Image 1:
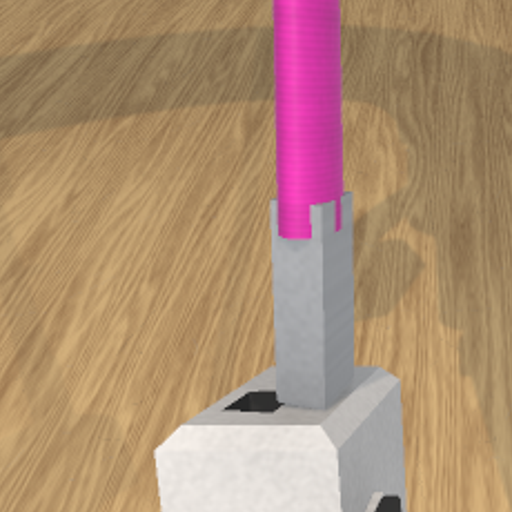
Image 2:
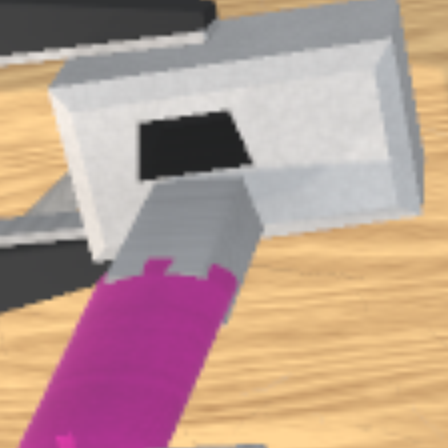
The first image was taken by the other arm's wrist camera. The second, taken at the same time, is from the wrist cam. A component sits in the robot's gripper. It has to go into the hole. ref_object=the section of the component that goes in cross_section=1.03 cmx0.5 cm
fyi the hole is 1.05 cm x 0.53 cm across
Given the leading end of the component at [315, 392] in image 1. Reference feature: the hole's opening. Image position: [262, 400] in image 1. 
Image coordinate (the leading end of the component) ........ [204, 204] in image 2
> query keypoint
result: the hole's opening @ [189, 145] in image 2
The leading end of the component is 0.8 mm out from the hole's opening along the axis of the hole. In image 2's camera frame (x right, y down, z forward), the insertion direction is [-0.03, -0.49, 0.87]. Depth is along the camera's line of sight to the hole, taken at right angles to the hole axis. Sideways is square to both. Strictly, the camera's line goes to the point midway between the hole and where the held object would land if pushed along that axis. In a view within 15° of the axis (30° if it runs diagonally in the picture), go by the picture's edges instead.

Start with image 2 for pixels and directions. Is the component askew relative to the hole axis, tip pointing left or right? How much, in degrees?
Right, 2°
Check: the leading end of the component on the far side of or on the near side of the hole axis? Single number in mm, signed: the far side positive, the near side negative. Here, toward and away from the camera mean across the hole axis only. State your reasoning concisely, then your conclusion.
Image 2: tip at [204, 204], hole at [189, 145]
Image 1: tip at [315, 392], hole at [262, 400]
Let g be the gap along the axis, d the offset away from image 2's camera, and s the offset to the right in image 2
s ≈ 3.0 mm
In image 2 it looks 4.3 mm out along the axis: 0.32 g + 0.95 d - 0.02 s = 4.3
In image 1 it looks 0.5 mm out along the axis: 0.98 g - 0.17 d + 0.14 s = 0.5
Solving: g = 0.8 mm, d = 4.3 mm
Final answer: 4.3
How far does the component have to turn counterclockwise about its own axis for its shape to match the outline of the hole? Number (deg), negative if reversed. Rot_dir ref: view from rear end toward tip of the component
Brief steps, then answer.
Across its tip, its midline runs from [153, 207] to [256, 201]
Matched to the hole, that would run from [153, 209] to [255, 198]
So it's rolled about 3° clockwise
Final answer: 3
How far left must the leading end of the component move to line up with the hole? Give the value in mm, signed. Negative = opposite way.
3.0
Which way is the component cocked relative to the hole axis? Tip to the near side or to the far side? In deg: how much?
Near side, 7°
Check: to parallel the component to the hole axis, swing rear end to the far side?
No
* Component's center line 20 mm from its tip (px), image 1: [311, 189]
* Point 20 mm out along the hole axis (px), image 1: [244, 195]
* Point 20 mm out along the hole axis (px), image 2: [159, 220]
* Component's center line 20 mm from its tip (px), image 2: [157, 305]
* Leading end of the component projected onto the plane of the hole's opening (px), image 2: [205, 201]
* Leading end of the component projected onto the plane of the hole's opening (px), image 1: [315, 400]
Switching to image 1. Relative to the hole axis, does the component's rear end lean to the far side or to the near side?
Near side
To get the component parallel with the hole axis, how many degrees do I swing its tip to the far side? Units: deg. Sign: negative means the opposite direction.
-6
